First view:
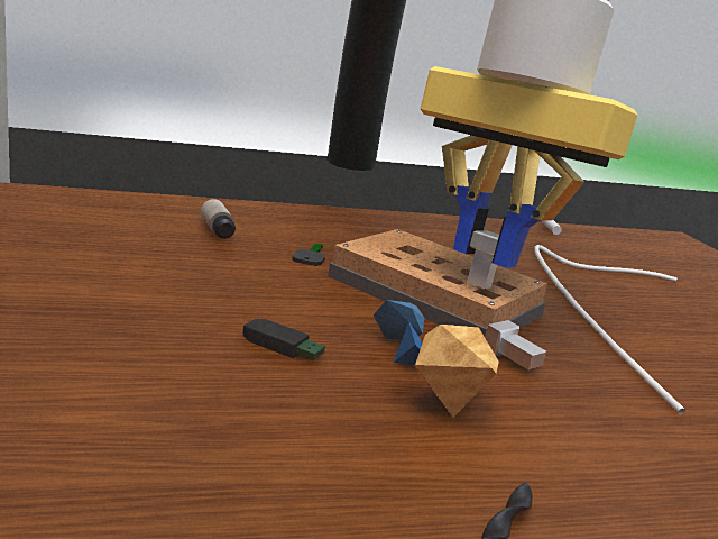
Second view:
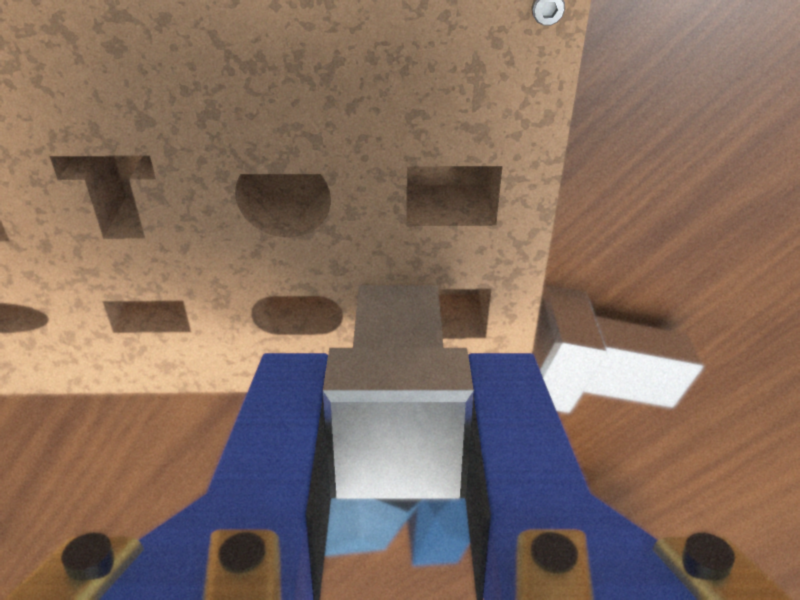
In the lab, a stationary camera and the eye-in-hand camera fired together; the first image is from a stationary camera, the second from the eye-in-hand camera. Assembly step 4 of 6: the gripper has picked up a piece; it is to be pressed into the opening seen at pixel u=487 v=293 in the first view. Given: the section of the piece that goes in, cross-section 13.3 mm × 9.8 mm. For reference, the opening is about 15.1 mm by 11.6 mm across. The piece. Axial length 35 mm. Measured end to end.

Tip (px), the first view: x=478, y=285
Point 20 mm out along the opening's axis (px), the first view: x=493, y=265
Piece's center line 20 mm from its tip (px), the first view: x=486, y=256
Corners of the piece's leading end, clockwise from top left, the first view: x=466, y=282, x=473, y=282, x=490, y=288, x=484, y=289
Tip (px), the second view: x=398, y=309
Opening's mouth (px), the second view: x=446, y=314
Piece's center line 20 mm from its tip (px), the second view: x=398, y=380
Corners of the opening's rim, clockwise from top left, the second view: x=403, y=289, x=491, y=288, x=486, y=338, x=403, y=339
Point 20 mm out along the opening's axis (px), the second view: x=454, y=399
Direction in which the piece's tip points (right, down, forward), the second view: [0.00, -0.51, 0.86]
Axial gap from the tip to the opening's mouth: 1.8 mm
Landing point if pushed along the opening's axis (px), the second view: x=398, y=302
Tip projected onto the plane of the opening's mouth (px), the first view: x=478, y=288

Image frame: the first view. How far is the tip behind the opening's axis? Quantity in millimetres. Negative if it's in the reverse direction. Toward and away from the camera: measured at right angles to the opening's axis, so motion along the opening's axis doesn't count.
6.2

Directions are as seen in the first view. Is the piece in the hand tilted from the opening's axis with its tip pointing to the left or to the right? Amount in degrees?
3° left

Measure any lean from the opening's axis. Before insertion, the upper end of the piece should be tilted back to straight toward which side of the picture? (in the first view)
Left

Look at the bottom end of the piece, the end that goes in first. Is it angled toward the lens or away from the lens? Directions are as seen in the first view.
toward

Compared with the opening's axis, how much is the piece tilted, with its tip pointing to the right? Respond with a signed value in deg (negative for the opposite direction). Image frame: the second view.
0
